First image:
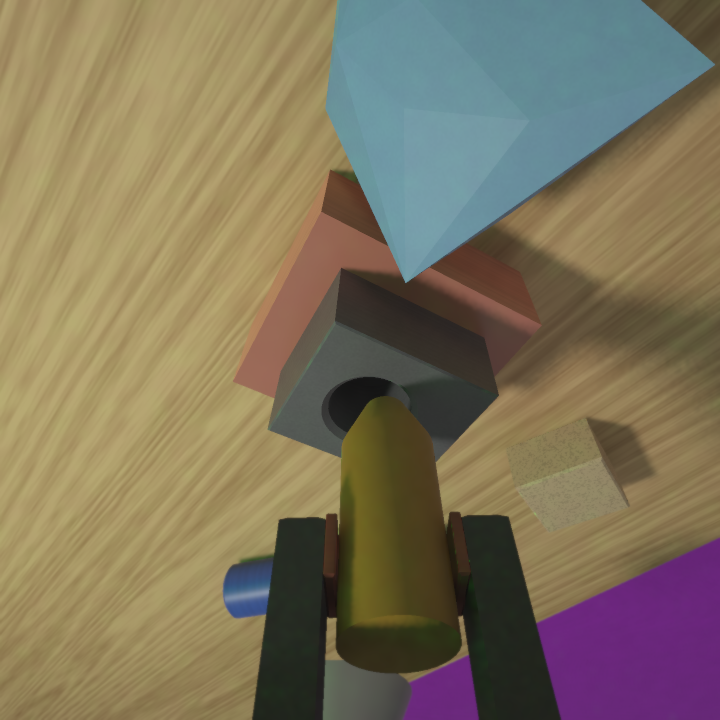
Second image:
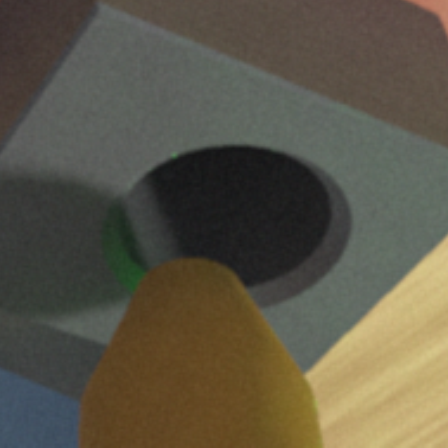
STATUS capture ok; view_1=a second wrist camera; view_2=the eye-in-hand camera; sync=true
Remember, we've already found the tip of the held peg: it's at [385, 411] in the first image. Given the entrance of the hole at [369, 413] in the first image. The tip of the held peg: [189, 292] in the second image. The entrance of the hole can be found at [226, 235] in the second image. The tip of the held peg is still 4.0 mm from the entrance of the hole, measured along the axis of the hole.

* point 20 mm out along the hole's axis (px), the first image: [368, 466]
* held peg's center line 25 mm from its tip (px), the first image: [389, 482]
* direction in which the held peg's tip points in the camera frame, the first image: [0.00, -0.62, 0.79]
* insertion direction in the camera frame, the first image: [0.03, -0.62, 0.79]
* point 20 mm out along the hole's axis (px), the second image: [251, 400]
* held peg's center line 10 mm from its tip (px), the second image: [194, 374]
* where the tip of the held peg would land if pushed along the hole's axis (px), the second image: [185, 263]
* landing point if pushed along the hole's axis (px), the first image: [384, 401]
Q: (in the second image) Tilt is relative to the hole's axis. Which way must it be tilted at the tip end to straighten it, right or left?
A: left
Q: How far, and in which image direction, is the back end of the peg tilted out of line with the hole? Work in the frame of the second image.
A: 1.9° to the left
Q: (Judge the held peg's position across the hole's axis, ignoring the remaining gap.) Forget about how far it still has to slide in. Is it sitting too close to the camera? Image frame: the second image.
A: No
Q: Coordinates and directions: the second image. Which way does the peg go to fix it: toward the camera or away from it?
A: Toward the camera, 3.9 mm.
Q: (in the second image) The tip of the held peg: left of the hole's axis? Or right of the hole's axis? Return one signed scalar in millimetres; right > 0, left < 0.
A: -5.0
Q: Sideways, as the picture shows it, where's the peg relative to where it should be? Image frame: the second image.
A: Too far left
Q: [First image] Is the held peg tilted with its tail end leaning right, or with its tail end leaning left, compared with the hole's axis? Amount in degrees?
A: 2.0° right
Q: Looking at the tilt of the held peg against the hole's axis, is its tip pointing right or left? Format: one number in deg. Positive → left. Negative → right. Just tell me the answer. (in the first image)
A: 2.0
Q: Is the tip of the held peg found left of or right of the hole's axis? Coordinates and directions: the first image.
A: right
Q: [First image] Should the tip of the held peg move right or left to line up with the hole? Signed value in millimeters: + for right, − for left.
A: -4.4
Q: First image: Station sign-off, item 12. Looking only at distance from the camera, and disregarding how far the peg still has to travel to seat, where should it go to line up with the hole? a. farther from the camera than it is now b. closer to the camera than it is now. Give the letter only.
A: a
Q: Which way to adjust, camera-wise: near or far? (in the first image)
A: Far.
